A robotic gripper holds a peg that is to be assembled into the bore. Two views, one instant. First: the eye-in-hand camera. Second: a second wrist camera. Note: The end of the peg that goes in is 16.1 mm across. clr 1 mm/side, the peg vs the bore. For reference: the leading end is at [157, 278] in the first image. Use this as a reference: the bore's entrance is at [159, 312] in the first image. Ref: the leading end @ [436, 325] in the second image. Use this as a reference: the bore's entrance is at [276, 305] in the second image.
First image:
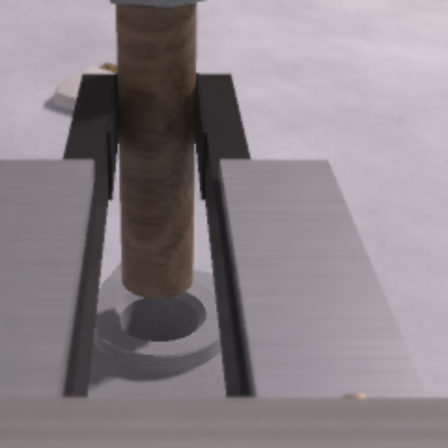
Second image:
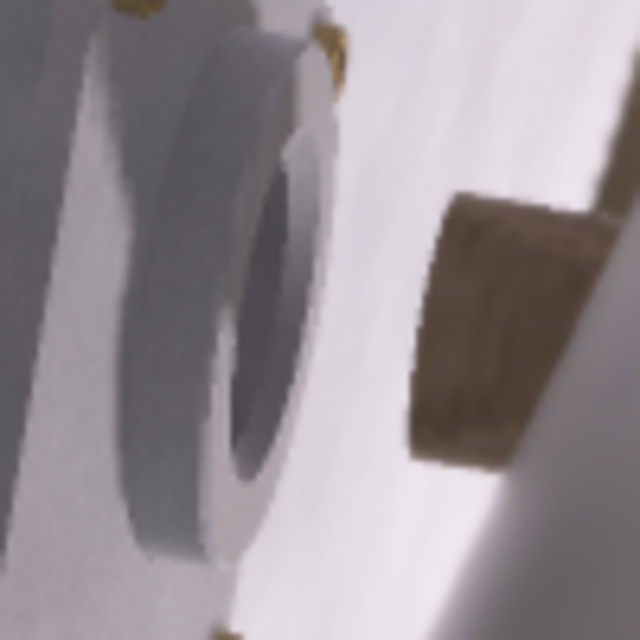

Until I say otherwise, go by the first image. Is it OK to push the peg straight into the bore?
Yes. It's lined up and straight, so guide it straight in.
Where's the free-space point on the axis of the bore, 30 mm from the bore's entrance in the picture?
[159, 195]
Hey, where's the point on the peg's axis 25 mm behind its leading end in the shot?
[157, 177]
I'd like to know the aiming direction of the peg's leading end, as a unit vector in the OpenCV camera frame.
[0.00, 0.93, 0.36]
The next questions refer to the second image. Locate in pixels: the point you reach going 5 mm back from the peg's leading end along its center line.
[521, 340]
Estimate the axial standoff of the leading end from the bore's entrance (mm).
9.3
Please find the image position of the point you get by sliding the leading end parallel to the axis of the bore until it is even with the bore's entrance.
[277, 298]
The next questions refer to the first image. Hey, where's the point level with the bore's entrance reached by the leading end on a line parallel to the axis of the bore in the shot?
[157, 313]
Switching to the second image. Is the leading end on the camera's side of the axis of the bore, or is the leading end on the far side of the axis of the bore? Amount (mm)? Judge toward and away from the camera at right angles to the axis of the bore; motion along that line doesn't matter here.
0.4 mm to the camera's side
